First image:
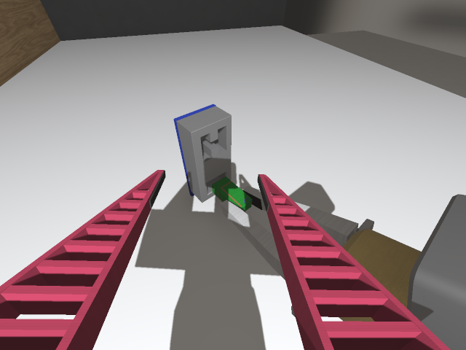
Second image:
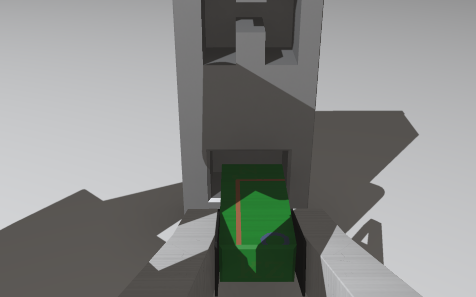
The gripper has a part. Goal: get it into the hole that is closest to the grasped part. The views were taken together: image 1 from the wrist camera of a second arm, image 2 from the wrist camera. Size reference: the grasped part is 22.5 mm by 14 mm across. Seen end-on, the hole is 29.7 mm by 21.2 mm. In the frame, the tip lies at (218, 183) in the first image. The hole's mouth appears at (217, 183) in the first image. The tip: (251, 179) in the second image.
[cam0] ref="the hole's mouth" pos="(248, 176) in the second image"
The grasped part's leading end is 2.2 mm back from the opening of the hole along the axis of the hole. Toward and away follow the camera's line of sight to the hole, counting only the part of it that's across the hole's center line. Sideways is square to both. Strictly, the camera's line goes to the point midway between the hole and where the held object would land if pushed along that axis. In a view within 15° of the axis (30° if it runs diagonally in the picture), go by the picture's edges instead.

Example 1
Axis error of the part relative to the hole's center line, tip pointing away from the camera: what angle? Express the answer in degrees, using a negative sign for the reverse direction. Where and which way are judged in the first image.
-0.1

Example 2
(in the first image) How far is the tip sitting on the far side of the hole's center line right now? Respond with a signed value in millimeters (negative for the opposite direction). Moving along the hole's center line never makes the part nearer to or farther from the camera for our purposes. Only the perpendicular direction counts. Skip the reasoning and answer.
0.4

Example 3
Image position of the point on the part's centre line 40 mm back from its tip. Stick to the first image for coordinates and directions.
(239, 203)

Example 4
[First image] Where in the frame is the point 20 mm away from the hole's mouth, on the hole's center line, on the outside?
(226, 192)

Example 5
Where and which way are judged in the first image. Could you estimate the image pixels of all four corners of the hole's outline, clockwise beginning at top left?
(207, 183), (225, 172), (226, 183), (208, 194)

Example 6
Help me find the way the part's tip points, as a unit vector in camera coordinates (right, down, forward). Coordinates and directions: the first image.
[-0.63, -0.55, 0.55]

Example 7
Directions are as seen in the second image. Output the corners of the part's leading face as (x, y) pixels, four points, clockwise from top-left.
(224, 165), (279, 165), (278, 192), (224, 192)

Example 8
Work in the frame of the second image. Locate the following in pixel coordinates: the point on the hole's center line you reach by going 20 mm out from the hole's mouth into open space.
(250, 205)

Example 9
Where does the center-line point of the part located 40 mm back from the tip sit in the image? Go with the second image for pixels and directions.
(256, 245)

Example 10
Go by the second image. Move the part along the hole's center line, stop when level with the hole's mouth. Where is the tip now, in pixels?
(251, 176)

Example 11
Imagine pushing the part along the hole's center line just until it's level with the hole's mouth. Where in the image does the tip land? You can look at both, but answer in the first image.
(217, 182)
